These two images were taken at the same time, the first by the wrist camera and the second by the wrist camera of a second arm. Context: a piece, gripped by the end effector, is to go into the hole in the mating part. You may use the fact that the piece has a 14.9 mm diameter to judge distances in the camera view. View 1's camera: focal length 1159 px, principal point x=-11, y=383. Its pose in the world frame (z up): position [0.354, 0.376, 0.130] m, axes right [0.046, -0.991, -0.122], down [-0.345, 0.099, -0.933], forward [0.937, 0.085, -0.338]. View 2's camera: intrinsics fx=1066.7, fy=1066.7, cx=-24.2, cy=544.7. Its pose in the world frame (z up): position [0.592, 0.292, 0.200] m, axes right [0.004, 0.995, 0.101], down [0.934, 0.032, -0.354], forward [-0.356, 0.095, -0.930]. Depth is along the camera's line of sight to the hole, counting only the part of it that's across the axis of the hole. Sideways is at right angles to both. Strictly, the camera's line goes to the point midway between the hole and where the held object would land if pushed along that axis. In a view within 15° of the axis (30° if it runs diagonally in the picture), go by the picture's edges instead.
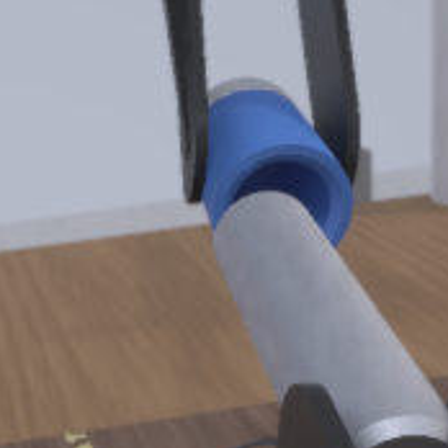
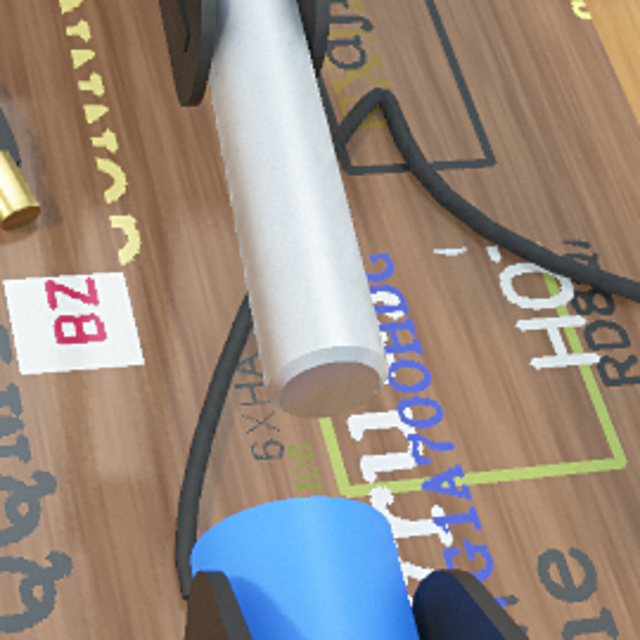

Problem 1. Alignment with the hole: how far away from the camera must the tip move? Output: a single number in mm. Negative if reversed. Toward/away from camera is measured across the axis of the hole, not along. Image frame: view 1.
7.0
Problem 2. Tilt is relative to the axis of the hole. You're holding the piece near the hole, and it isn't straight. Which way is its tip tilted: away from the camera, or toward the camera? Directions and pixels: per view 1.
away
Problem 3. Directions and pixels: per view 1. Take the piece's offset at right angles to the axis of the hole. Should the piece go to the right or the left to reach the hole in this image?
The right
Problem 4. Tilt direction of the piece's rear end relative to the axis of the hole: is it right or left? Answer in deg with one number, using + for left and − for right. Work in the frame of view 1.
-1
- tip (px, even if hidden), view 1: x=262, y=236
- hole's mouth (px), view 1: x=282, y=211
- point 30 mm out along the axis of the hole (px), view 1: x=323, y=286
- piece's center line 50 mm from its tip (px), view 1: x=347, y=388
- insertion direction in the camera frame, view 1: [0.03, -0.49, 0.87]
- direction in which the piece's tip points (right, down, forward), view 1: [0.02, -0.45, 0.89]
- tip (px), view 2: x=328, y=391
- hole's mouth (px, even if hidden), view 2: x=289, y=549
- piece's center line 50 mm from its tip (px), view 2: x=268, y=112
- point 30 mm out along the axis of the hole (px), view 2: x=252, y=353
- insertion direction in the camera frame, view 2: [0.02, 0.87, -0.50]
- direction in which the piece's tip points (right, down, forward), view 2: [0.03, 0.89, -0.46]
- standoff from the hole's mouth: 20.4 mm
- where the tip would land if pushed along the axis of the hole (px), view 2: x=361, y=531
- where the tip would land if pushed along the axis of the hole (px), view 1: x=240, y=190
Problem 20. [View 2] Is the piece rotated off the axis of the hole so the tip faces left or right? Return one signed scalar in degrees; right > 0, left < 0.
0
